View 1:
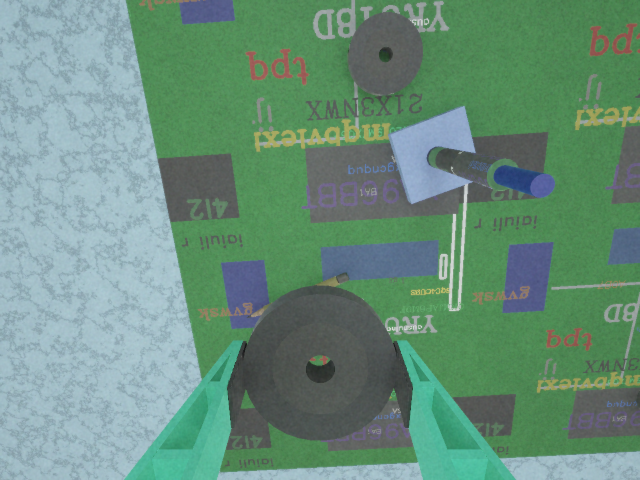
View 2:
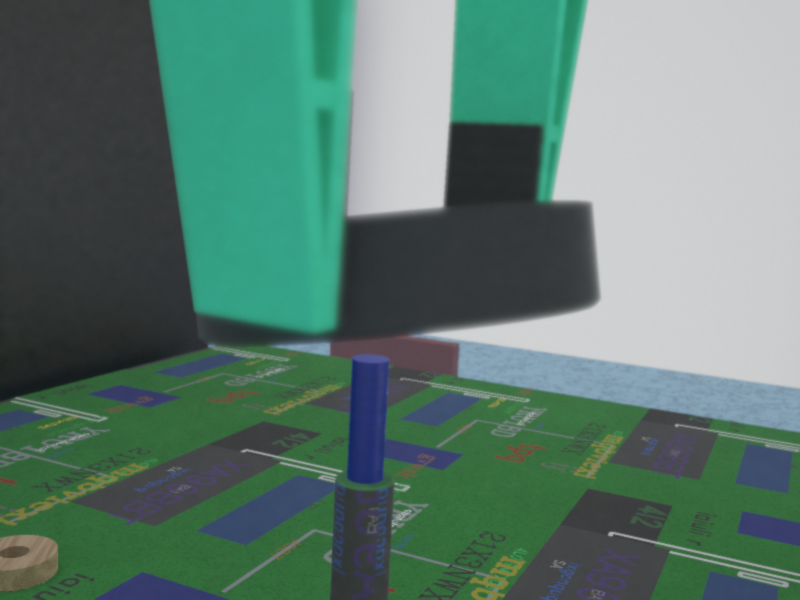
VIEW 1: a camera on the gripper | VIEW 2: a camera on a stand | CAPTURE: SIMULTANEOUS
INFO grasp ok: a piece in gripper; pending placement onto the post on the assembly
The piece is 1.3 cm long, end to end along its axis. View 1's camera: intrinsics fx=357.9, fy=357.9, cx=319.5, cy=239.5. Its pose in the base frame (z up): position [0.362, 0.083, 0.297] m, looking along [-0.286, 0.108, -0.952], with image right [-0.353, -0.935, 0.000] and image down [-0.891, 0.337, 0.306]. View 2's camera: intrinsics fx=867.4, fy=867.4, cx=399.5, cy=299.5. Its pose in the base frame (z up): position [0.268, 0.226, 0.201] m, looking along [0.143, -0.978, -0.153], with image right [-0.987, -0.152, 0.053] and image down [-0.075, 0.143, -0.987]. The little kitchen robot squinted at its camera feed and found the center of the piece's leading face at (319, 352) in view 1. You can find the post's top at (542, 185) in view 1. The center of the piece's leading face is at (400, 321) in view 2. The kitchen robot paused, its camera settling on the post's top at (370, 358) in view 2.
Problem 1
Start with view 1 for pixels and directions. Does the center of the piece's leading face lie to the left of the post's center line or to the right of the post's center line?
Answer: left

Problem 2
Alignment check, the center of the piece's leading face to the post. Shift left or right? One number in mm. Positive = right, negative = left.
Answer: +91.3

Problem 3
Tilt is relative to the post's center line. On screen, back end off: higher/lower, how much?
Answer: Higher, 10.8°

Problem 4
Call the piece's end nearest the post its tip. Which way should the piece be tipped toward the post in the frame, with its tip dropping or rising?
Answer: rising

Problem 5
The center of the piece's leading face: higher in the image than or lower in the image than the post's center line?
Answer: lower

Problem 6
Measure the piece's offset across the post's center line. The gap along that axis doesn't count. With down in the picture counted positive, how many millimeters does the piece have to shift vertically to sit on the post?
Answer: -58.7 mm

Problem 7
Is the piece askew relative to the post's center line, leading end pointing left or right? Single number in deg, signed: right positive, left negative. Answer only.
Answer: -1.6
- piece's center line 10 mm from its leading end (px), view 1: (320, 365)
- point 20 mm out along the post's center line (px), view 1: (575, 194)
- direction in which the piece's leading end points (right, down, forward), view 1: [-0.03, -0.12, 0.99]
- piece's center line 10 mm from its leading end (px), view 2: (393, 247)
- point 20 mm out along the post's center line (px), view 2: (374, 283)
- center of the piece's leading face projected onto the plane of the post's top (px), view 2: (389, 530)
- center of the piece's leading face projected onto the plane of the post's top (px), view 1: (319, 313)

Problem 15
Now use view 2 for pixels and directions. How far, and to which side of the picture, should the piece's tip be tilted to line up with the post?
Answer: 8.5° to the left

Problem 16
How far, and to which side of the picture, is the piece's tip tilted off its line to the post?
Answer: 8.5° to the right

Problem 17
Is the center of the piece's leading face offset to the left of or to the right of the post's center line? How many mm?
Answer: 5.0 mm right

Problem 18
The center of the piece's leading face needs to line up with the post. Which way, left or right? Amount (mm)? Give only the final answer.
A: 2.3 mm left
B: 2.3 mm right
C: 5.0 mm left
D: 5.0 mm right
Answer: C
